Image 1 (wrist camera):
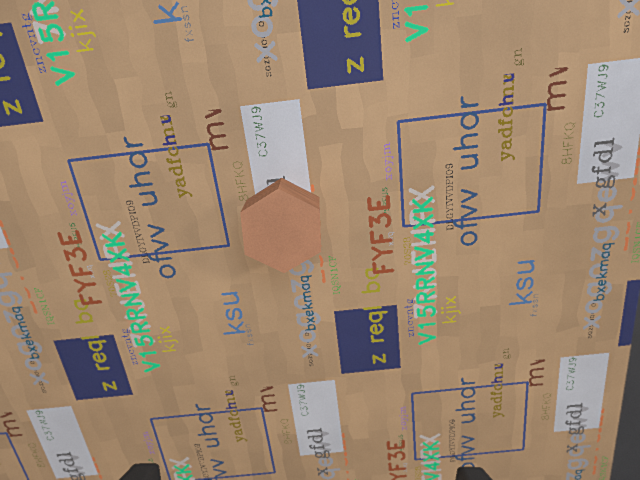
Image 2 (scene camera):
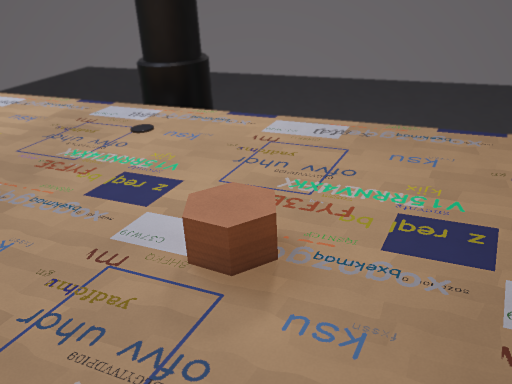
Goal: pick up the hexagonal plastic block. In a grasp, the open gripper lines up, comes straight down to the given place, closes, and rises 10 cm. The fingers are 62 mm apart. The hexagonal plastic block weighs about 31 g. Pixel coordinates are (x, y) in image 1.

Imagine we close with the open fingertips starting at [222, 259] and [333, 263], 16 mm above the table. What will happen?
It slips out as the fingers close.
